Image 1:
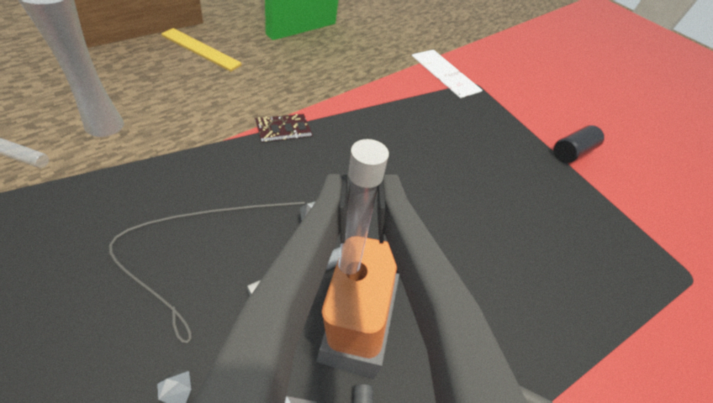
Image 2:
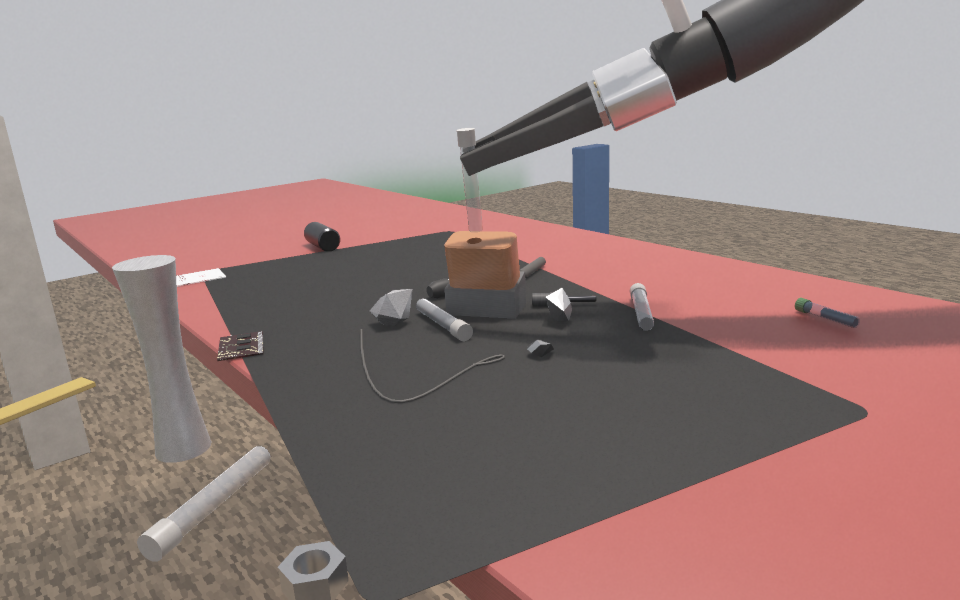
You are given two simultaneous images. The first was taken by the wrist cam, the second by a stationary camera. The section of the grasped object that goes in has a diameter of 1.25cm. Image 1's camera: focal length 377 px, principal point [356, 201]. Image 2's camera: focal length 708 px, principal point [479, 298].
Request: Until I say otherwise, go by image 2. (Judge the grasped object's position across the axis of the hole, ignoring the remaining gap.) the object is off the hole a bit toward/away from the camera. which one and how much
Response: toward, 4.6 mm
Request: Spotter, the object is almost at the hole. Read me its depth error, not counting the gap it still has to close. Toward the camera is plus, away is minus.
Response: +4.6 mm
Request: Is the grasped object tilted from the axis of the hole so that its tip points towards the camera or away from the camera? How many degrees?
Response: 7 deg towards
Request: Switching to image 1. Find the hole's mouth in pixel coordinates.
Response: [356, 271]
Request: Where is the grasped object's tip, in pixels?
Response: [349, 265]
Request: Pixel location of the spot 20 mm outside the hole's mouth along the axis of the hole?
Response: [356, 252]
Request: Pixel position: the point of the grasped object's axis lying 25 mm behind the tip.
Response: [353, 240]
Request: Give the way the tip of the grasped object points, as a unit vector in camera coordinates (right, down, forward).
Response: [-0.11, 0.65, 0.75]
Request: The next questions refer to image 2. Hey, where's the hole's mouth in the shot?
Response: [474, 240]
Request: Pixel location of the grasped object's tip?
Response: [476, 230]
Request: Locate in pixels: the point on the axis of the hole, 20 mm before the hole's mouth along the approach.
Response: [471, 219]
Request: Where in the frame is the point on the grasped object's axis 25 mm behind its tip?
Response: [473, 202]
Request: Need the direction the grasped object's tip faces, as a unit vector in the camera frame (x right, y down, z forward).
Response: [0.10, 0.93, 0.36]
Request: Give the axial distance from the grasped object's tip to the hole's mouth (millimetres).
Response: 11.3
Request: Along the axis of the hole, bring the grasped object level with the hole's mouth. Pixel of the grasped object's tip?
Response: [477, 242]
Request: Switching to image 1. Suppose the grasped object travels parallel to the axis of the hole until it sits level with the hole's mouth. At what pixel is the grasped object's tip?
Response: [349, 275]
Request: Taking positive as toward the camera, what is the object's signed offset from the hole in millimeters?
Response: +3.0 mm
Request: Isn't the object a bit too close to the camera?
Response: Yes
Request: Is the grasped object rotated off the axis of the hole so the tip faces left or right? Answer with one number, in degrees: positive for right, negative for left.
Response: -7
